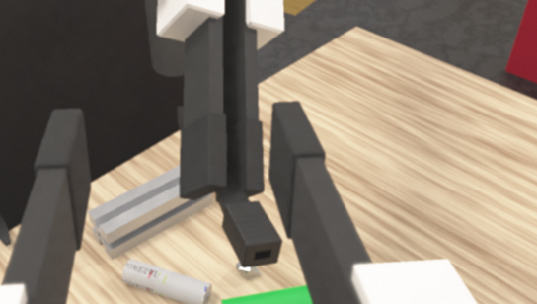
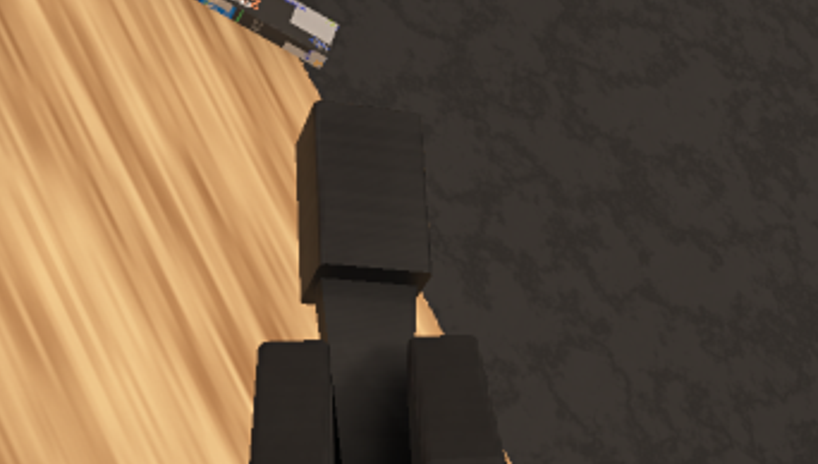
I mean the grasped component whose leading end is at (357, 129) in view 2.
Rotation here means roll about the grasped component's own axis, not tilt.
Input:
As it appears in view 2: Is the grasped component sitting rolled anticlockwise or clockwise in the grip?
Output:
clockwise
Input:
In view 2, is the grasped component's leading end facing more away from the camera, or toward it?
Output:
away
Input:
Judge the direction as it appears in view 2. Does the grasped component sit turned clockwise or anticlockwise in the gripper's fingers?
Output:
clockwise
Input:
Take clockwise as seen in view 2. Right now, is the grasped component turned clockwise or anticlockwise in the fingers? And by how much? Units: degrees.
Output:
clockwise, 15.1 degrees
